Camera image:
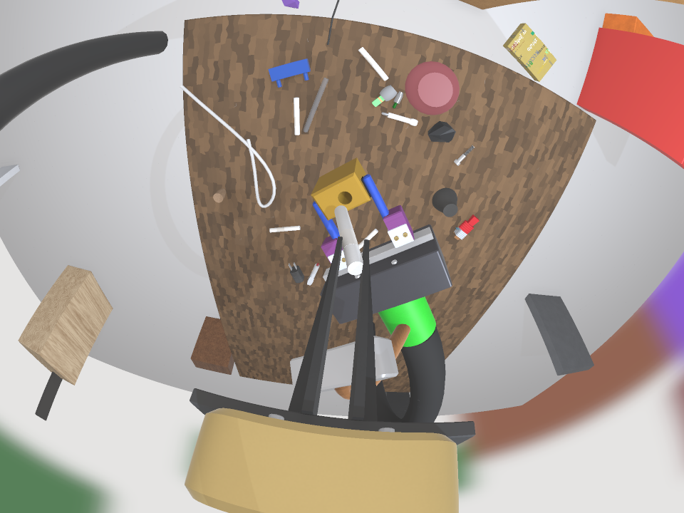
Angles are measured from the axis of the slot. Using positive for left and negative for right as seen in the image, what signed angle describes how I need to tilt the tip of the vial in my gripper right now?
-13°
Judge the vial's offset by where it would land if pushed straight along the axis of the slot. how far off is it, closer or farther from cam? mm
farther, 1.4 mm
